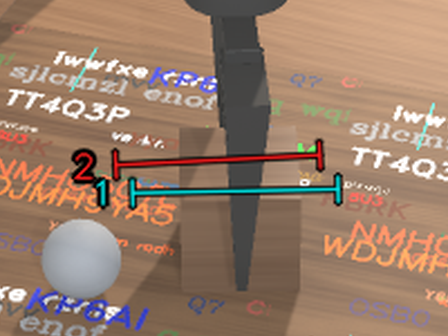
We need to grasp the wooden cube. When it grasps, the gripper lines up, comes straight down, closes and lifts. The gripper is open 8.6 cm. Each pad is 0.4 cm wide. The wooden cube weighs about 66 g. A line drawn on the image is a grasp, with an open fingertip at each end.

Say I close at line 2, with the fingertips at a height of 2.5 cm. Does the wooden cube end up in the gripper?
No.
